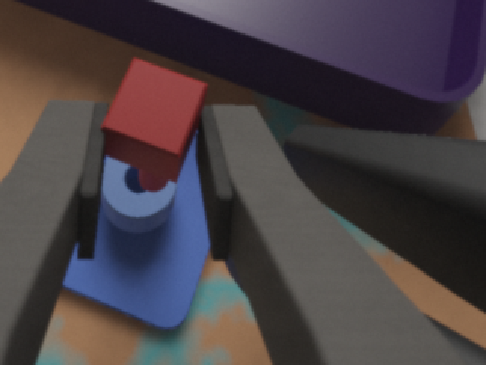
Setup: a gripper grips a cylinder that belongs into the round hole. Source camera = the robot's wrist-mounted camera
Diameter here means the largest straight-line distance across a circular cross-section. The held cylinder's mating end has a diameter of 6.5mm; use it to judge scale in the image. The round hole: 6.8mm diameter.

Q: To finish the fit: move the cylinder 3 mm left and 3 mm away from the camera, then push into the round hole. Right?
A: No. Tilt the cylinder's tail end 2.3° away from the camera, pivoting on its leading end. Then make that move, and push it straight in.
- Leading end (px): (154, 176)
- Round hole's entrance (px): (139, 178)
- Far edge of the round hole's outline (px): (140, 164)
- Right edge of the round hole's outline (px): (153, 179)
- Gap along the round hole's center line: 11 mm
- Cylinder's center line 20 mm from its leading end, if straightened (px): (157, 140)
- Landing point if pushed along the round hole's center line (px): (152, 194)
